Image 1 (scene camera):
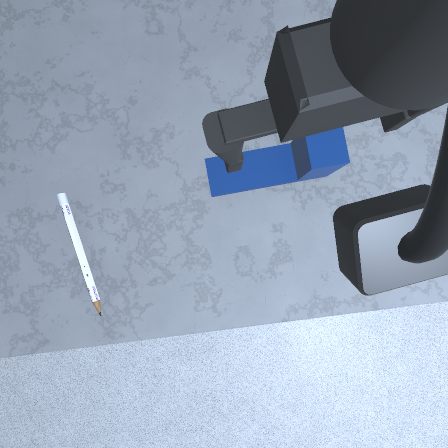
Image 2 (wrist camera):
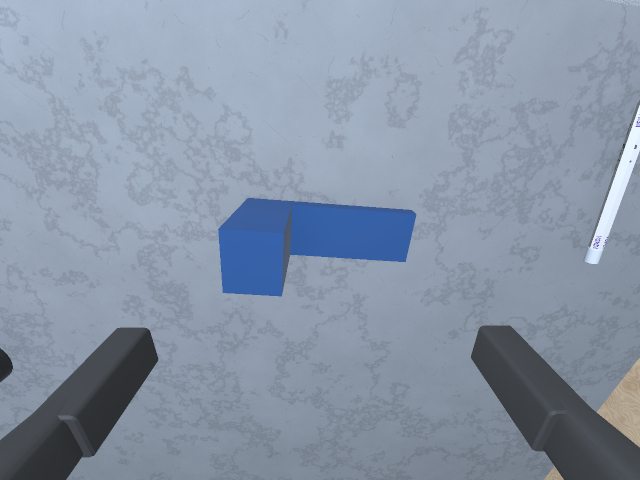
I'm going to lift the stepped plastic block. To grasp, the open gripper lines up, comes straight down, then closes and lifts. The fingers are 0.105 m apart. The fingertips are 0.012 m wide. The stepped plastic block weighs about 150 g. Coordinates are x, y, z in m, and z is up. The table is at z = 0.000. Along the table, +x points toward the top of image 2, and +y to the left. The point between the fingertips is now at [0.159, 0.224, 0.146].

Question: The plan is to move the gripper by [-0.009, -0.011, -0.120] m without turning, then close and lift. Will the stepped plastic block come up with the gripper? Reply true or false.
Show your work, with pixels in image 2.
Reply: Open fingertips: [260, 234] and [400, 234]
Their height above the table: 0.026 m
Way in: a finger hits the stepped plastic block at [231, 272].
Answer: false

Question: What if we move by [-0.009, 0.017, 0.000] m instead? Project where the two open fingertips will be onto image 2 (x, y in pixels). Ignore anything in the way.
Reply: [109, 365] and [417, 362]

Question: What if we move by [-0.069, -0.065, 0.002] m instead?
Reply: [347, 471] and [592, 468]

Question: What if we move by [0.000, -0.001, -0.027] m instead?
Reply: [193, 296] and [442, 295]

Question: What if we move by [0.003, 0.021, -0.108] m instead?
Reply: [209, 225] and [360, 225]

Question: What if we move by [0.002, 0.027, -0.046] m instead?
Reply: [149, 271] and [367, 270]

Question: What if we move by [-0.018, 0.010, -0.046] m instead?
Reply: [193, 304] and [398, 303]

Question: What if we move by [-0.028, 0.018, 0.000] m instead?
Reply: [124, 403] and [409, 400]
